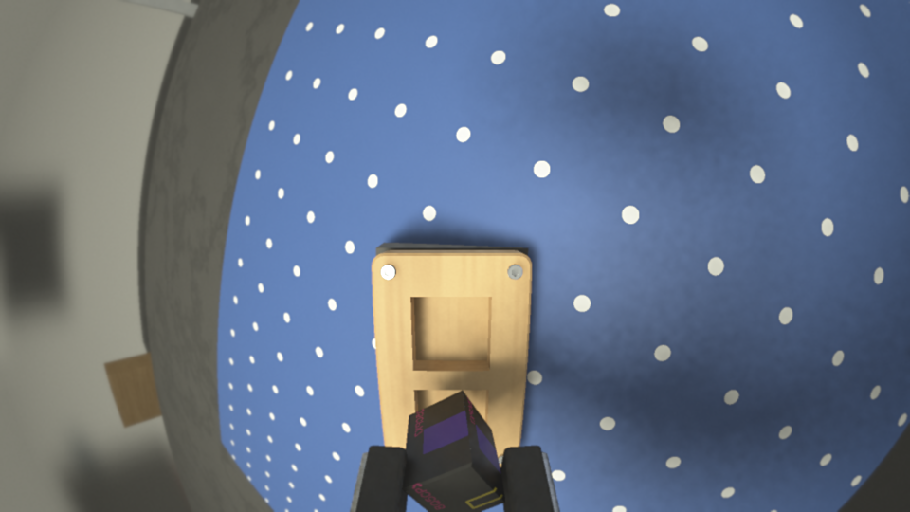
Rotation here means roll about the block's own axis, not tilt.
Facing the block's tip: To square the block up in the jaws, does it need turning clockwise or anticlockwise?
Anticlockwise

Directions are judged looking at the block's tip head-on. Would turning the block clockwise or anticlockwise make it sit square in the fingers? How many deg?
Anticlockwise, 30°

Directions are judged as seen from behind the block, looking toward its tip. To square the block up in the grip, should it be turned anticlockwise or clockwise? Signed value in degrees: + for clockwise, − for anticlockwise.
30

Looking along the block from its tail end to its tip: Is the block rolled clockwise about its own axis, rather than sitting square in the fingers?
No
